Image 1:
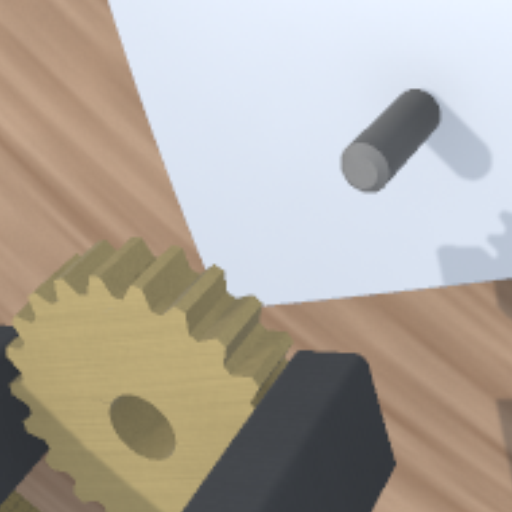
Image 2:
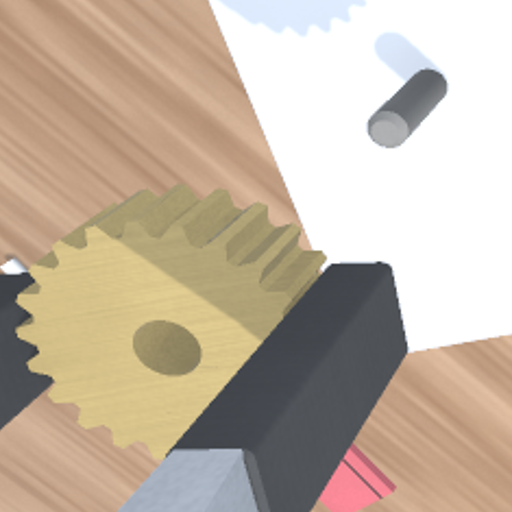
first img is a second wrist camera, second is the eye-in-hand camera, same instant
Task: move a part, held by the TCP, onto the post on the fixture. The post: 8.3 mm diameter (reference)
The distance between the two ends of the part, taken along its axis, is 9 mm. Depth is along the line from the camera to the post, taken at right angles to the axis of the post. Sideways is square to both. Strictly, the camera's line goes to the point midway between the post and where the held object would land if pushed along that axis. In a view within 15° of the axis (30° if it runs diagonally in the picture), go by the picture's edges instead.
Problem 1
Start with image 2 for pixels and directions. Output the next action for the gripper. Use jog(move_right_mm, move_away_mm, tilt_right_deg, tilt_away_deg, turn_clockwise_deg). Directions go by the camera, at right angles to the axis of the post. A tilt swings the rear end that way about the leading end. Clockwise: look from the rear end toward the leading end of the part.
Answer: jog(0.9, 0.7, 1, -1, 0)
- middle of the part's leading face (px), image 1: [178, 383]
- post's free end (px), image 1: [360, 172]
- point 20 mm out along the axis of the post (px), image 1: [304, 231]
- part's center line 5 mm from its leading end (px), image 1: [158, 407]
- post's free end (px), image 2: [384, 132]
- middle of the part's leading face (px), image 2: [211, 304]
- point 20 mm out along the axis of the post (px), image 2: [338, 181]
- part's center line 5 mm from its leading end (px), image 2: [187, 328]
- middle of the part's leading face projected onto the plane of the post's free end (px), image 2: [383, 127]
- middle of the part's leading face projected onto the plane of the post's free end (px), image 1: [362, 179]
